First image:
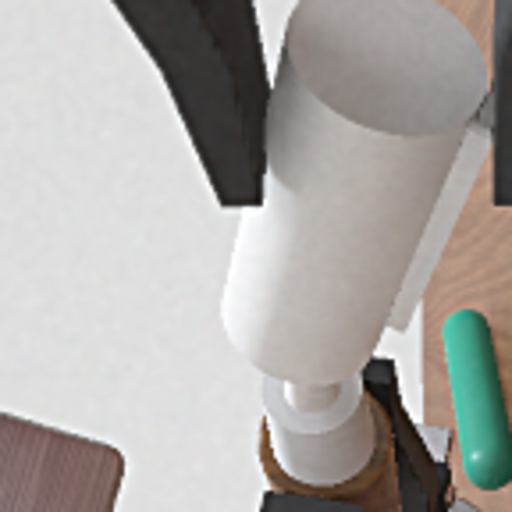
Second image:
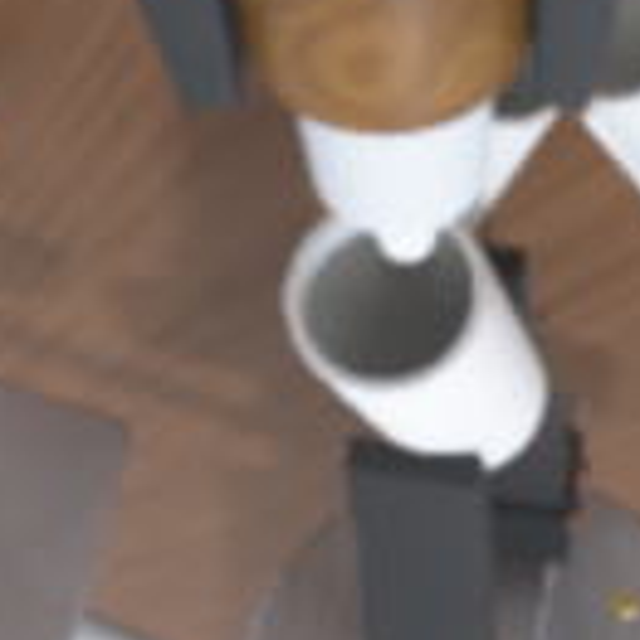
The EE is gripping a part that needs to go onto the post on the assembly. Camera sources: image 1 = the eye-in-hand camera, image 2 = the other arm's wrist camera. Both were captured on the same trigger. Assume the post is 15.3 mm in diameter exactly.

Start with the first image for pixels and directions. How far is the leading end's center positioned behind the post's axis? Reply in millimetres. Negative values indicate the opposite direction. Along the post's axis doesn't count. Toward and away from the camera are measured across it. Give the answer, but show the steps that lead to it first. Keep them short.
The first image: leading end at [301, 319], post at [302, 349]
The second image: leading end at [386, 294], post at [406, 236]
Let g be the gap along the axis, d the offset away from the first image's camera, and s the offset to the right in the first image
s ≈ 0.7 mm
In the first image it looks 3.4 mm out along the axis: 0.5 g + 0.87 d = 3.4
In the second image it looks -2.3 mm across the axis (right is positive): 0.87 d + 0.49 s = -2.3
Solving: g = 12.1 mm, d = -3.0 mm
=> -3.0
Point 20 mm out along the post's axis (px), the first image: [281, 262]
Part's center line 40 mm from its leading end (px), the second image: [460, 387]
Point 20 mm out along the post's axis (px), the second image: [416, 355]
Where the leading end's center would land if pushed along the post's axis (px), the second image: [377, 217]
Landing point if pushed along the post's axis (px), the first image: [313, 368]
